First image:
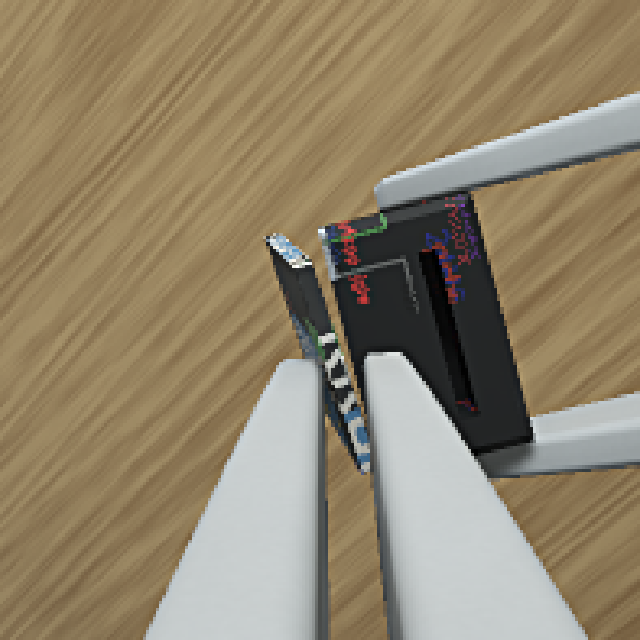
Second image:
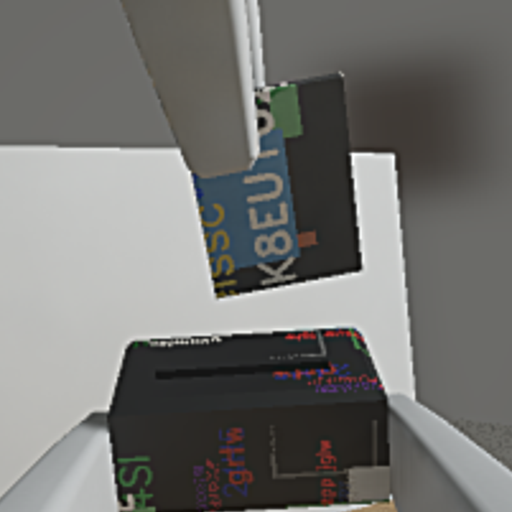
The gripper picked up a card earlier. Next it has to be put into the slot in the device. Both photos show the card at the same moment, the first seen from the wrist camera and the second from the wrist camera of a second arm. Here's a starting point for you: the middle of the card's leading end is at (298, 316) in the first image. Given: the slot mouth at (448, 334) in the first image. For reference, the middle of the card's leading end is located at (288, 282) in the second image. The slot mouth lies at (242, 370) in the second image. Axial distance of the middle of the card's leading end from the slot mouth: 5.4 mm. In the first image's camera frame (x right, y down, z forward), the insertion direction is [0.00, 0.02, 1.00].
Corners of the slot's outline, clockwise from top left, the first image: (417, 253), (436, 248), (479, 416), (460, 420)
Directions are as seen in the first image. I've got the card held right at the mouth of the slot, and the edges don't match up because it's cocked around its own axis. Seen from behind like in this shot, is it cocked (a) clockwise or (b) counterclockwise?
b
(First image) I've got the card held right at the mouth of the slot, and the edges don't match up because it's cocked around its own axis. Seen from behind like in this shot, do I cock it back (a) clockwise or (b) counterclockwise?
a
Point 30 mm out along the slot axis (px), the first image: (478, 368)
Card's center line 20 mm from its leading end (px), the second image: (271, 166)
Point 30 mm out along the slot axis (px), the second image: (228, 159)
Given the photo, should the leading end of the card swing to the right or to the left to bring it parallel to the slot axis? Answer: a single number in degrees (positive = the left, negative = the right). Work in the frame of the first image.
-9
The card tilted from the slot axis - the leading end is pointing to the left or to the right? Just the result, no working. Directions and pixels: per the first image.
Left
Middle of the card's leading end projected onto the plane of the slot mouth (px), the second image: (289, 313)
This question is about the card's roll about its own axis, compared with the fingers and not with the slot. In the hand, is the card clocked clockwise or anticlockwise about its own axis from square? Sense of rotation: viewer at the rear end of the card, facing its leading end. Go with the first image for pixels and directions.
Anticlockwise
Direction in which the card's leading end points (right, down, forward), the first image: [-0.16, -0.04, 0.99]
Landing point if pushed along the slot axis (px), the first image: (299, 312)
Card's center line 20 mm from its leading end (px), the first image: (320, 346)
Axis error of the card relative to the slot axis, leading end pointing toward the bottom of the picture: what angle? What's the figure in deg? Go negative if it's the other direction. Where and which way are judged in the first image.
-4
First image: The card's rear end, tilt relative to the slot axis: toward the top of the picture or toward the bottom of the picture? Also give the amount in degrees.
4° down
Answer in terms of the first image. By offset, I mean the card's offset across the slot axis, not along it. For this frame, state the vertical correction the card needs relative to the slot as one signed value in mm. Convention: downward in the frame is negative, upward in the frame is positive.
-3.2 mm
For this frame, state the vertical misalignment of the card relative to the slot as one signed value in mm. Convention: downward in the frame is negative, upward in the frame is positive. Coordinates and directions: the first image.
+3.2 mm
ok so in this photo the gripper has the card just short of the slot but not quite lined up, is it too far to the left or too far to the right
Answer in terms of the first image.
too far to the left
